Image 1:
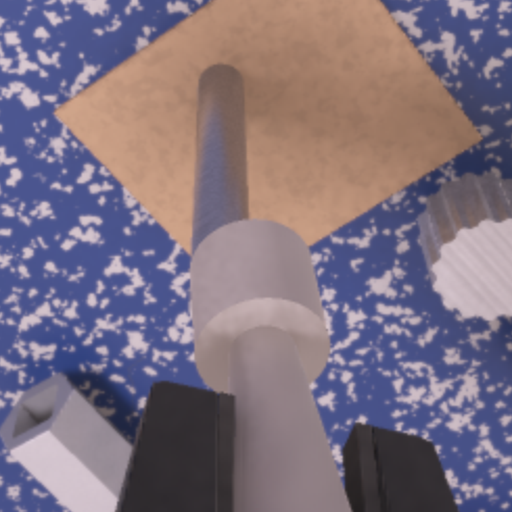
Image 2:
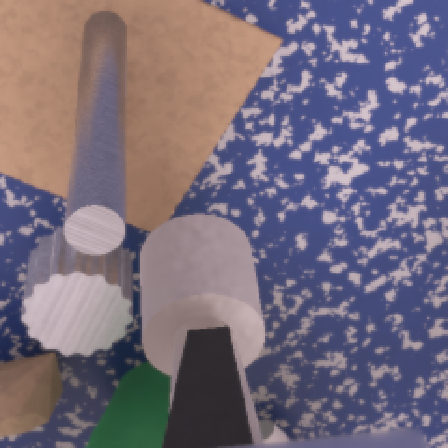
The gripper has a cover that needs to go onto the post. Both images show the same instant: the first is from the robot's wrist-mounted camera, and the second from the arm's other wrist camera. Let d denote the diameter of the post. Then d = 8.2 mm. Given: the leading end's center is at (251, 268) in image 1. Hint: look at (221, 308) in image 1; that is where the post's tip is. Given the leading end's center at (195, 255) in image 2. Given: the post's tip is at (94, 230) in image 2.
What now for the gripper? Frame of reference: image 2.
Tilt the cover's tail end 4° closer to the camera, pivoting on its leading end. Move the cover 13.0 mm left and 2.2 mm farther from the camera. Then slide it straight on.
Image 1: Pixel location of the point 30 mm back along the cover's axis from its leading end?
(280, 472)
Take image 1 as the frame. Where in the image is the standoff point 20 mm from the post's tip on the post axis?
(221, 423)
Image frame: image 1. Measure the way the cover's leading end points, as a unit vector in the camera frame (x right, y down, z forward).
[-0.10, -0.46, 0.88]
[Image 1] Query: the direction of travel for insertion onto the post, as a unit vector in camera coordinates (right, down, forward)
[-0.04, -0.45, 0.89]
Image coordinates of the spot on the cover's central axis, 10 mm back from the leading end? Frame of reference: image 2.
(201, 313)
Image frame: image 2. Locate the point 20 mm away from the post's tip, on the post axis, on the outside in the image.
(89, 334)
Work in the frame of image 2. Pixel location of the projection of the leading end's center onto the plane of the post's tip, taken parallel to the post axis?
(191, 214)
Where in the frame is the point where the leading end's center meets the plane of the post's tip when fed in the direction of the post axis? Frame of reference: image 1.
(249, 224)
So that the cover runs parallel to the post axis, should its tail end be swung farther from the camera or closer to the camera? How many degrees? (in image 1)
closer, 1°
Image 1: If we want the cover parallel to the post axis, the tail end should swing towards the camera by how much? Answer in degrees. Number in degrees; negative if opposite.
1
